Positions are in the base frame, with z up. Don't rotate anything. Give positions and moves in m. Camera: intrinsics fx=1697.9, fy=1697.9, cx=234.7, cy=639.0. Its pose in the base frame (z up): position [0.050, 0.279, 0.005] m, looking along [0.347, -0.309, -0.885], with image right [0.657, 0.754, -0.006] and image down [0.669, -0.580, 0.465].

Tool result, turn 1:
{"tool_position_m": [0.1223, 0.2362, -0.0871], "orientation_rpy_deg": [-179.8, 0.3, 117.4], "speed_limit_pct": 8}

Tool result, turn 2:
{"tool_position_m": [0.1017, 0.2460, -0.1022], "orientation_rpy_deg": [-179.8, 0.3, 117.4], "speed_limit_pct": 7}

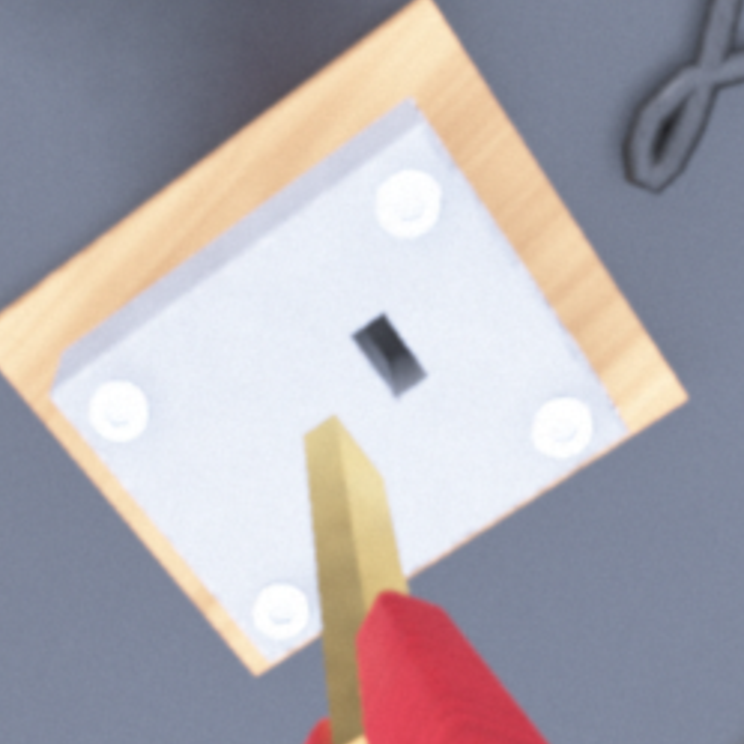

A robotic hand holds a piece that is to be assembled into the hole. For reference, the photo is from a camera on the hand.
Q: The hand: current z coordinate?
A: -0.1022
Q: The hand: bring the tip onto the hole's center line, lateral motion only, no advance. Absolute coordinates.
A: [0.1024, 0.2531, -0.1022]
